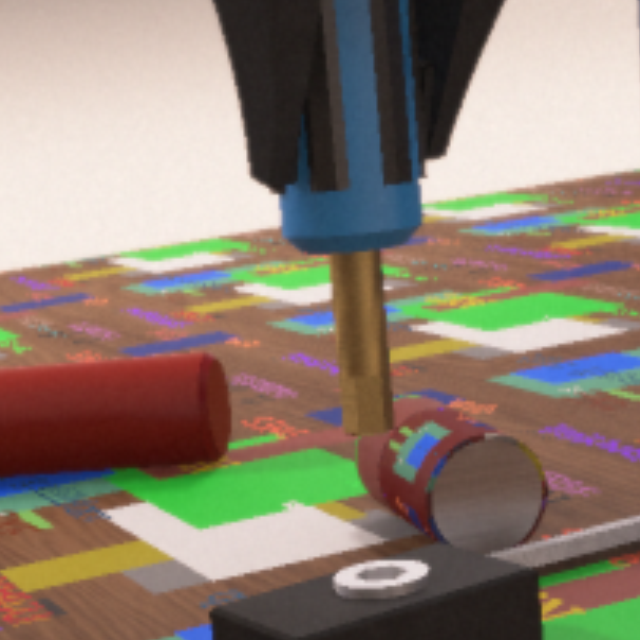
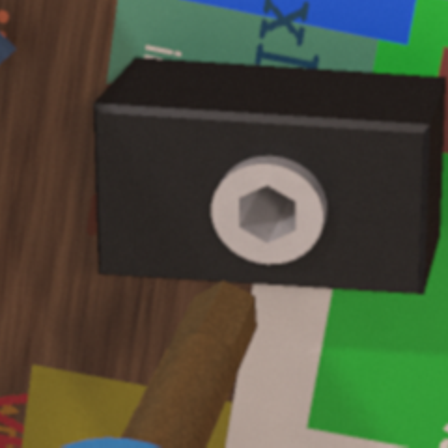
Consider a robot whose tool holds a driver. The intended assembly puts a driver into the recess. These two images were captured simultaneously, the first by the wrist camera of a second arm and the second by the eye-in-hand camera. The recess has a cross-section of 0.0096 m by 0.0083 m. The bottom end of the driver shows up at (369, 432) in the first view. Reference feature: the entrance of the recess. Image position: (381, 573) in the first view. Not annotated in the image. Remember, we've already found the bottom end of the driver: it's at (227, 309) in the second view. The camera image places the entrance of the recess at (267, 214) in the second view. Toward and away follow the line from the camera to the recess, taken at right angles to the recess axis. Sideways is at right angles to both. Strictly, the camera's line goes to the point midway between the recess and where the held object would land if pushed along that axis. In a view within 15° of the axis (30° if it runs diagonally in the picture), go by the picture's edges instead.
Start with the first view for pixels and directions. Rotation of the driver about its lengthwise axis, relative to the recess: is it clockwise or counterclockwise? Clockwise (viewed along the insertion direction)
counterclockwise
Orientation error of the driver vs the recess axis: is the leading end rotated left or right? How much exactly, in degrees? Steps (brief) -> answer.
Leading end at (369, 432)
50 mm back along its center line: (343, 126)
If it were straight, that would be at (338, 127)
The difference has a component of 5.8 px right
At about 6.19 px/mm, that's 5.8 / 6.19 = 0.9 mm
Its tail end leans asin(0.9 / 50) = 1° that way, so its leading end points left
=> left, 1°
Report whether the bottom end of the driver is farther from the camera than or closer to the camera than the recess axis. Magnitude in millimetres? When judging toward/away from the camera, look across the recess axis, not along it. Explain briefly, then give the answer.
The first view: leading end at (369, 432), recess at (381, 573)
The second view: leading end at (227, 309), recess at (267, 214)
Let g be the gap along the axis, d the offset away from the first view's camera, and s the offset to the right in the first view
s ≈ 0.5 mm
In the first view it looks 23.8 mm out along the axis: 0.96 g + 0.28 d = 23.8
In the second view it looks 11.5 mm out along the axis: 0.61 g - 0.78 d + 0.12 s = 11.5
Solving: g = 23.7 mm, d = 3.8 mm
=> farther, 3.8 mm
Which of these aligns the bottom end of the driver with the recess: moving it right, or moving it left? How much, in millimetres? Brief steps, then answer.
Leading end at (369, 432), recess at (381, 573)
Gap along the axis ≈ 23.7 mm
Pushed straight in, it lands at (383, 567)
Its miss has a component of 2.9 px right
Scale that way ≈ 5.83 px/mm
Offset = 2.9 / 5.83 = 0.5 mm
=> left, 0.5 mm
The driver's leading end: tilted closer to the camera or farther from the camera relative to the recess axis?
closer
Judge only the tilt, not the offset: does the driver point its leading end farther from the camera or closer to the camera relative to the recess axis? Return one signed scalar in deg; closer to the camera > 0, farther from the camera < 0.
2
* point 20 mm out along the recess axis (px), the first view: (369, 458)
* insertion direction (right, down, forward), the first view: [0.11, 0.95, 0.30]
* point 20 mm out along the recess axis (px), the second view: (218, 308)
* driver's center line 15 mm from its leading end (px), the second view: (184, 398)
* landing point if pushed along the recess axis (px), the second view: (284, 197)
